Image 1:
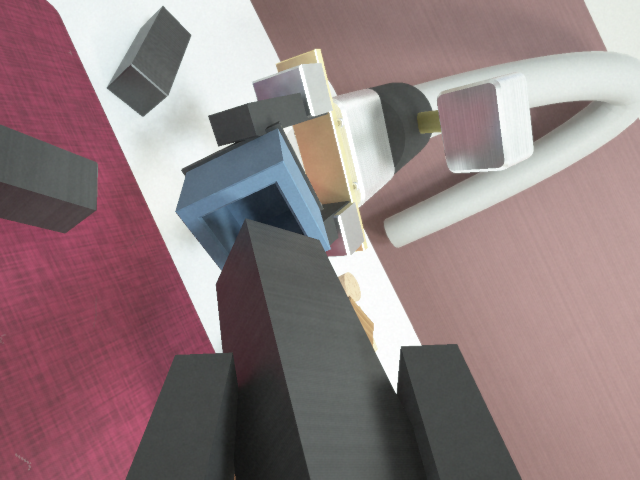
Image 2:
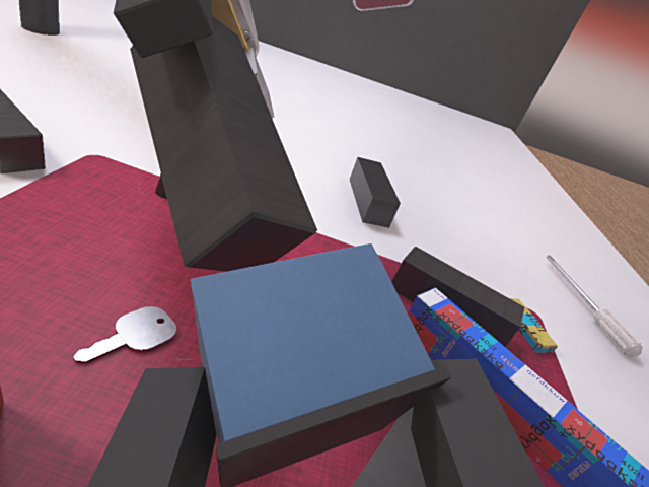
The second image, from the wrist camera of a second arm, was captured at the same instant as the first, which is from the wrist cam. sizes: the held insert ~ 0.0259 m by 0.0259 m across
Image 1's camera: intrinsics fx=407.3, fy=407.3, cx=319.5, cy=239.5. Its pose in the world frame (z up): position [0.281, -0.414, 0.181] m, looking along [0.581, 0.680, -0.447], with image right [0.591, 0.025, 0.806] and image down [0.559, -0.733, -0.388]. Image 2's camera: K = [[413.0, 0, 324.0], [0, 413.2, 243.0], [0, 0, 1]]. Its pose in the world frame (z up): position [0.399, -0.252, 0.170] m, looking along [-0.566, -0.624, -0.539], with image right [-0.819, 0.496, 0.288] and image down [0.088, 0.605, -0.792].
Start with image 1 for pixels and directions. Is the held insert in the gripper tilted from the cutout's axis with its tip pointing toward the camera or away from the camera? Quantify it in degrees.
Away, 1°
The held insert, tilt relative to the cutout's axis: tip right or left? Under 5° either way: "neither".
Left
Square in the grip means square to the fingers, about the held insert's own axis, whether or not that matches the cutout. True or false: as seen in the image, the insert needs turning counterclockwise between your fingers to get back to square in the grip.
True
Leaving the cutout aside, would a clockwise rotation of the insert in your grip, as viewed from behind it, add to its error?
Yes
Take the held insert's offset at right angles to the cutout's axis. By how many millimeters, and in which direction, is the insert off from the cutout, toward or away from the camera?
1.0 mm away from the camera
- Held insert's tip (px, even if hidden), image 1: (267, 260)
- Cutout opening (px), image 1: (257, 232)
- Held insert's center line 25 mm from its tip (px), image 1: (282, 312)
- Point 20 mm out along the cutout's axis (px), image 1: (259, 266)
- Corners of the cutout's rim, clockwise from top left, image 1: (201, 218), (275, 184), (309, 244), (242, 274)
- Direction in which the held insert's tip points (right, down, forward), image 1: [-0.27, -0.54, 0.80]
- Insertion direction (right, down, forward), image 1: [-0.14, -0.56, 0.81]
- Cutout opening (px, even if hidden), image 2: (278, 302)
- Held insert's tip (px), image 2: (254, 249)
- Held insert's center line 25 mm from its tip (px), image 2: (230, 175)
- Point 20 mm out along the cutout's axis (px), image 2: (257, 240)
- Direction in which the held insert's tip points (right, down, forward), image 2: [0.35, 0.85, -0.39]
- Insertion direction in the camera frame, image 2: [0.34, 0.79, -0.50]
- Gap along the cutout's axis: 15.7 mm
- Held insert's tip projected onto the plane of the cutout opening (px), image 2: (271, 300)
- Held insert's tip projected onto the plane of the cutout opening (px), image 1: (265, 234)
